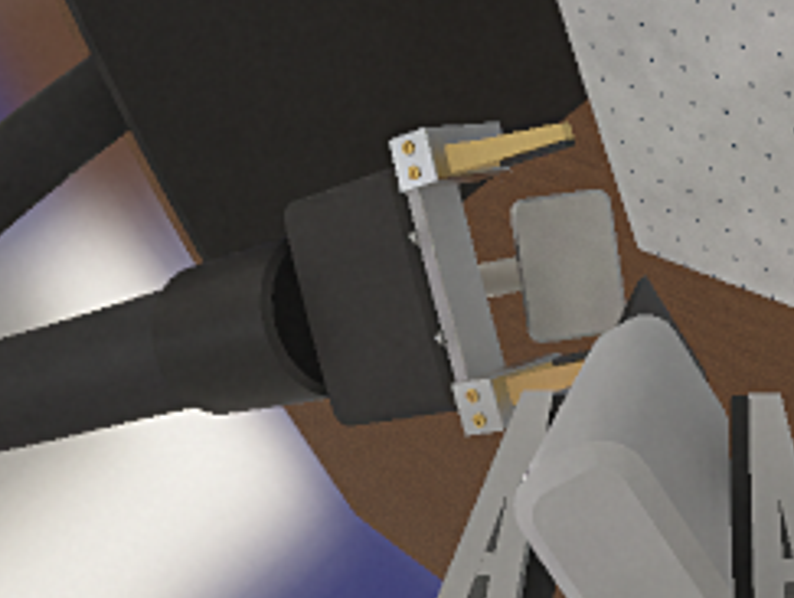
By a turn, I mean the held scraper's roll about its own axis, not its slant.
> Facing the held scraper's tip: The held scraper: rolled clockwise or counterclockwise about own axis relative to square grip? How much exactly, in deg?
30.9° clockwise
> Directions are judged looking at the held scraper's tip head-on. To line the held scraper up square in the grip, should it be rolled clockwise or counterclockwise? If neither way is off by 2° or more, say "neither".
counterclockwise
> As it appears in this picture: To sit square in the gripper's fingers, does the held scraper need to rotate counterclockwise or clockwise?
clockwise
